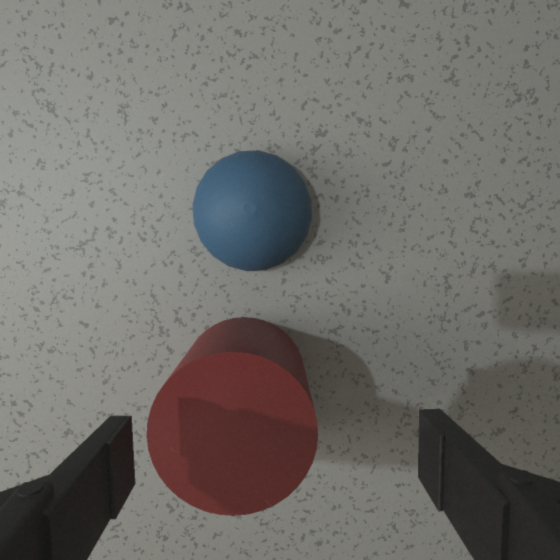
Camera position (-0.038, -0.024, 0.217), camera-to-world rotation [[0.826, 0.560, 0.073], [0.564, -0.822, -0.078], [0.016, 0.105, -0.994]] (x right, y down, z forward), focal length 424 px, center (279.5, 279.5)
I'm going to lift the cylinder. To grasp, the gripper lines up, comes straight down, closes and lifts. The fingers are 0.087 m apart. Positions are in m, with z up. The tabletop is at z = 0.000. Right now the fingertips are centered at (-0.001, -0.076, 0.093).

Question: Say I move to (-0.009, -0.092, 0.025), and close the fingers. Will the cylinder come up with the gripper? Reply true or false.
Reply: true

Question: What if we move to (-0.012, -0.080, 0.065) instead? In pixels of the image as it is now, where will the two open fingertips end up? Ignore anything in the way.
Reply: (128, 404) and (363, 399)

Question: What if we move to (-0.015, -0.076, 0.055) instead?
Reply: (135, 382) and (357, 378)
